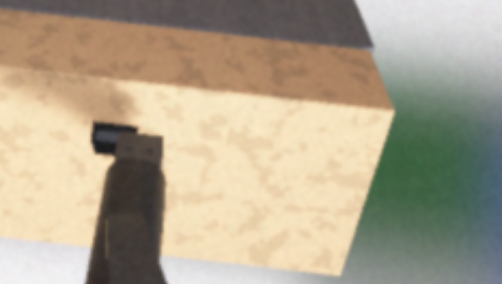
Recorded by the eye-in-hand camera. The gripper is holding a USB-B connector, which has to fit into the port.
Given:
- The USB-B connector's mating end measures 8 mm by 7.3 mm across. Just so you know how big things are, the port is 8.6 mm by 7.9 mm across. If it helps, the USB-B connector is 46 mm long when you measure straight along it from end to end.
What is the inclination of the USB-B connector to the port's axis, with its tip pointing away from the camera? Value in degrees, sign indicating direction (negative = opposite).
8
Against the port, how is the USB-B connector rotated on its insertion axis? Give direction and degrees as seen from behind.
Anticlockwise 7°
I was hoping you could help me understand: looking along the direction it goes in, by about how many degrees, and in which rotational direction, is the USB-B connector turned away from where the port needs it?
7° counterclockwise
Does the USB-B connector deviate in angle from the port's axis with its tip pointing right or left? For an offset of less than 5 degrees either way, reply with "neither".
right
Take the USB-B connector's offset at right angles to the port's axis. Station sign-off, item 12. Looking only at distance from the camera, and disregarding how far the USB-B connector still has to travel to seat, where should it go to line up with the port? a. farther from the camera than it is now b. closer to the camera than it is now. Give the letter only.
a
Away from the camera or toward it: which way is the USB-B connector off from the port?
toward
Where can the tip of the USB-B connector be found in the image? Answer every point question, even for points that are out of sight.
(141, 150)
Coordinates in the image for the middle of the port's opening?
(113, 140)
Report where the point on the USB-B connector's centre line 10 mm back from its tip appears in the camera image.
(136, 182)
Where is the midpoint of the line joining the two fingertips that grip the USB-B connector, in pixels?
(122, 277)
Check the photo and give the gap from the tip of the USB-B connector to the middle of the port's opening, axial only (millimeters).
5.4
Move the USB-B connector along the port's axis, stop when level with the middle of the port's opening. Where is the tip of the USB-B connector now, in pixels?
(140, 130)
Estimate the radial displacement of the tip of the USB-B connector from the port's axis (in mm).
5.4
